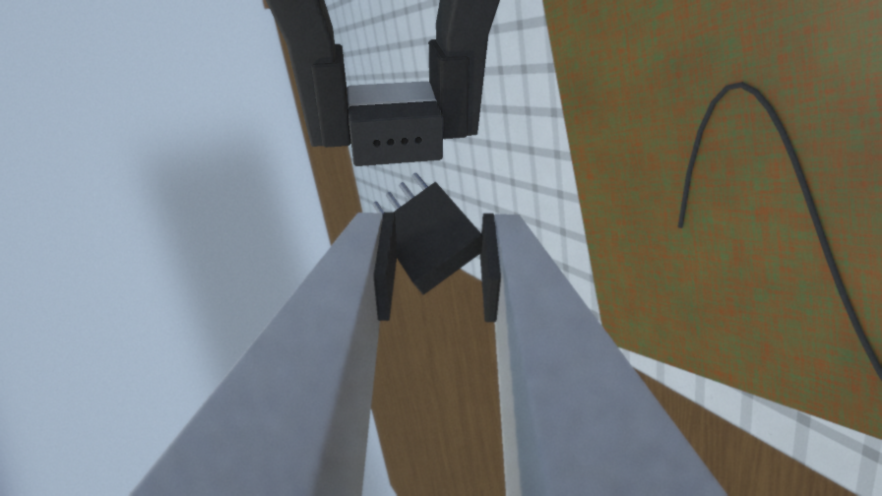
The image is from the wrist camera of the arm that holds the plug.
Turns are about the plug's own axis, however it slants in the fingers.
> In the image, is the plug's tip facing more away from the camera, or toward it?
away
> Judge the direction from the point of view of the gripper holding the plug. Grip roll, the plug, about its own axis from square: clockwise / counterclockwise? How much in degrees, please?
counterclockwise, 26.4°
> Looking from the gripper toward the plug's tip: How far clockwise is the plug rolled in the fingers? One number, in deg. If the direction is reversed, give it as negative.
-26.4
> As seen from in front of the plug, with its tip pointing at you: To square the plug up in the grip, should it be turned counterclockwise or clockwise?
counterclockwise
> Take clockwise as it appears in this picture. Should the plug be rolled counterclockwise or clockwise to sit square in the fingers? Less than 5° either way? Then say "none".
clockwise
